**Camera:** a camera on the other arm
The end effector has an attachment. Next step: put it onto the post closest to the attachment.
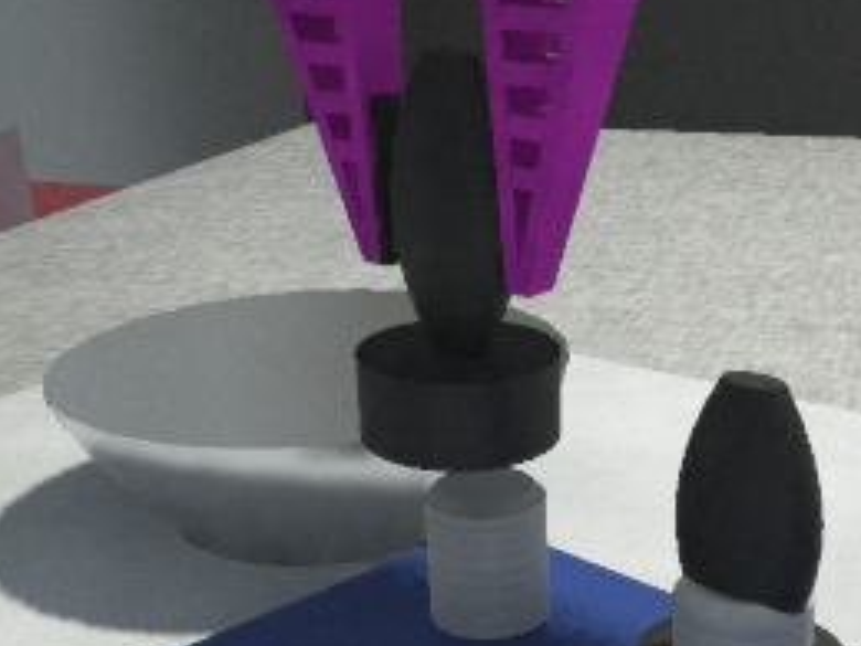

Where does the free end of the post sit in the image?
(484, 483)
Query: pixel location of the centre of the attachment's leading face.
(461, 433)
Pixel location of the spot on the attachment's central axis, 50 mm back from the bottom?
(451, 89)
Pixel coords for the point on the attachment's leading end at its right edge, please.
(561, 432)
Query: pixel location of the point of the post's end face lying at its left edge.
(435, 485)
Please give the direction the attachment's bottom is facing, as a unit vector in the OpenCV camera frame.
[-0.01, 0.87, 0.50]
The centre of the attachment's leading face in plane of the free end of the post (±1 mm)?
no
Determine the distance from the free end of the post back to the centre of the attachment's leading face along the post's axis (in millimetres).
12.4 mm
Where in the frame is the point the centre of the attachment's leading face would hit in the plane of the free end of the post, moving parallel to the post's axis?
(465, 508)
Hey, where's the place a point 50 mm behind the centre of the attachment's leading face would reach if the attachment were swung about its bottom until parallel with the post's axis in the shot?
(442, 88)
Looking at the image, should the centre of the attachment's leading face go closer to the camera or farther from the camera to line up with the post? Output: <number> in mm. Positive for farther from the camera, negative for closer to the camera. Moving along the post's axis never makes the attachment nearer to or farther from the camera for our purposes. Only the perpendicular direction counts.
10.0
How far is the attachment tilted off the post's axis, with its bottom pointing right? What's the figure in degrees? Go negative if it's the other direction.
-1
